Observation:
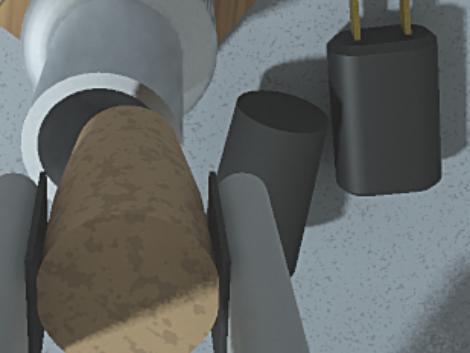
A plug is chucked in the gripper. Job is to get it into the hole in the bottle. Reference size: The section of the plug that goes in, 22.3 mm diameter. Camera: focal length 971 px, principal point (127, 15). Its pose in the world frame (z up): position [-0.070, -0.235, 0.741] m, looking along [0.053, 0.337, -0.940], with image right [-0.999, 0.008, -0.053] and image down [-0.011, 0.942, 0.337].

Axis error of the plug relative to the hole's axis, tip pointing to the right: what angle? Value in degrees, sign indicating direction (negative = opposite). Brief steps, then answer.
Tip at (127, 152)
30 mm back along its center line: (127, 252)
If it were straight, that would be at (116, 256)
The difference has a component of 11.0 px to the right
At about 7.32 px/mm, that's 11.0 / 7.32 = 1.5 mm
Its back end leans asin(1.5 / 30) = 3° that way, so its tip points to the left
Answer: -3
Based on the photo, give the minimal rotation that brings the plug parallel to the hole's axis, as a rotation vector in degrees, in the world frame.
[-1, 3, 0]
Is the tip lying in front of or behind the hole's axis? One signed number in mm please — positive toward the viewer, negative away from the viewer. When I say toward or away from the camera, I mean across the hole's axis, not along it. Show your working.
Tip at (127, 152), hole at (101, 147)
Gap along the axis ≈ 10.5 mm
Pushed straight in, it lands at (130, 124)
Its miss has a component of 26.7 px toward the viewer
Scale that way ≈ 5.08 px/mm
Offset = 26.7 / 5.08 = 5.3 mm
Answer: 5.3
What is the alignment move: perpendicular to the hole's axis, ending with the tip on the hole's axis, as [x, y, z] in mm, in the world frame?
[5.3, 4.6, 0.0]
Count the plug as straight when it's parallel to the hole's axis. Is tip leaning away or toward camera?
away
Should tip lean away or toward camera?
toward
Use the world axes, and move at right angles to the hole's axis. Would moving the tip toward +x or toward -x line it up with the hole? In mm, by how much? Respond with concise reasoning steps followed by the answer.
Move to the right ≈ -4.6 mm, along [-0.99, 0.14, 0.00]
Move away from the viewer ≈ 5.3 mm, along [0.14, 0.99, 0.00]
x: -4.6 × -0.99 + 5.3 × 0.14 = 5.3 mm
Answer: 5.3 mm +x
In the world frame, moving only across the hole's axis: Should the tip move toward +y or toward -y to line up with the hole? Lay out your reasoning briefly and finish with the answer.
Move to the right ≈ -4.6 mm, along [-0.99, 0.14, 0.00]
Move away from the viewer ≈ 5.3 mm, along [0.14, 0.99, 0.00]
y: -4.6 × 0.14 + 5.3 × 0.99 = 4.6 mm
Answer: +y
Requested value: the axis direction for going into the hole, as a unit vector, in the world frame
[0.00, 0.00, -1.00]
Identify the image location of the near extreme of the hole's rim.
(109, 88)
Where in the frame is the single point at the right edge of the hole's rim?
(165, 156)
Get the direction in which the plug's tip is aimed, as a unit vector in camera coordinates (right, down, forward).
[0.00, -0.32, 0.95]
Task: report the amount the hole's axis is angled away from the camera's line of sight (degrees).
28
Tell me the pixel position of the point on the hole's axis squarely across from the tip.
(96, 176)
